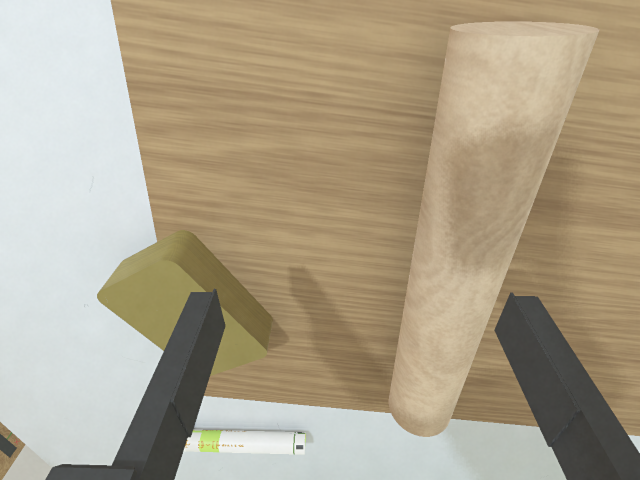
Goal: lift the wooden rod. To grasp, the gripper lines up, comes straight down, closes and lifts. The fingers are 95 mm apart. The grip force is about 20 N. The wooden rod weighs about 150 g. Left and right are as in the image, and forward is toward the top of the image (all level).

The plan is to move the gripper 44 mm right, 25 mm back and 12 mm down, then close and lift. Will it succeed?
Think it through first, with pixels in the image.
Open fingertips: (345, 331) and (581, 335)
Their height above the table: 48 mm
Way in: clear.
Between the pads: nothing. They close 8 mm short of it.
Answer: No

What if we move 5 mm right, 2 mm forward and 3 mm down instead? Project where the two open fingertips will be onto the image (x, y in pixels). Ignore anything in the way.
(237, 297) and (514, 301)

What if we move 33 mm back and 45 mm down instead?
(254, 286) and (446, 288)
